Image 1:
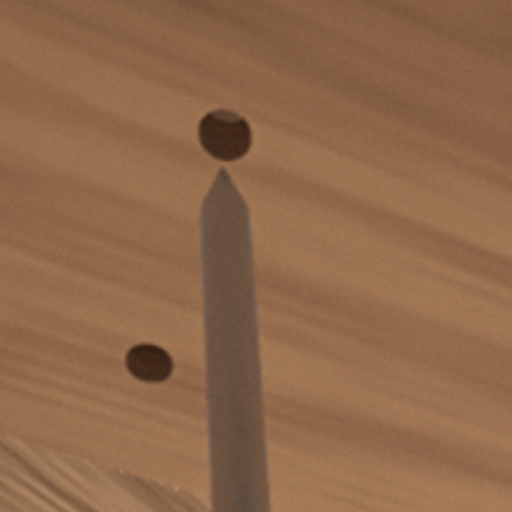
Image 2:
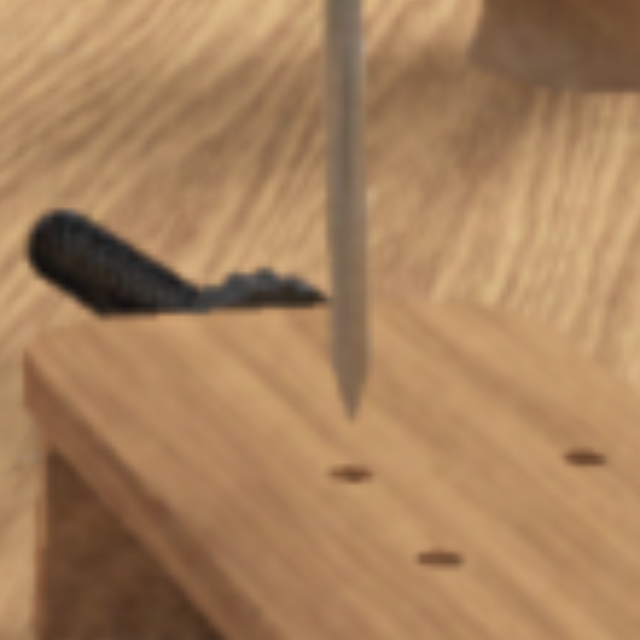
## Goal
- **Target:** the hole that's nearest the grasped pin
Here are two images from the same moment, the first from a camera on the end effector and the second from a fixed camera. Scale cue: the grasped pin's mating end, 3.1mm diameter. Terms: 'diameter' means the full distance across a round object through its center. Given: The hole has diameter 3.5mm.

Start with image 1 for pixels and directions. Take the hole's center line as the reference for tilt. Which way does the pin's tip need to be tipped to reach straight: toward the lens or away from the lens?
Toward the lens, by 2°.
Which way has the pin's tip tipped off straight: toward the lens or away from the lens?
Away from the lens, by 2°.
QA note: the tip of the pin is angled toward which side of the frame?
Left
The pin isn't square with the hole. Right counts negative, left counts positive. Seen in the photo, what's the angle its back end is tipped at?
-4°
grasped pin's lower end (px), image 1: [222, 171]
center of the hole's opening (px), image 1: [225, 135]
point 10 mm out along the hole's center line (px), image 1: [219, 231]
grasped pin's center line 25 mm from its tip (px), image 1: [236, 433]
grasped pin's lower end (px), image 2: [351, 422]
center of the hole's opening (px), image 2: [350, 474]
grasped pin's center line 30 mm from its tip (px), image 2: [343, 30]
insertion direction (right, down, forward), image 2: [-0.03, 0.98, 0.21]
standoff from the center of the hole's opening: 4 mm
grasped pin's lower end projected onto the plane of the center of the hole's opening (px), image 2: [349, 474]
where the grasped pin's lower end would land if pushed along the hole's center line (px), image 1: [224, 133]
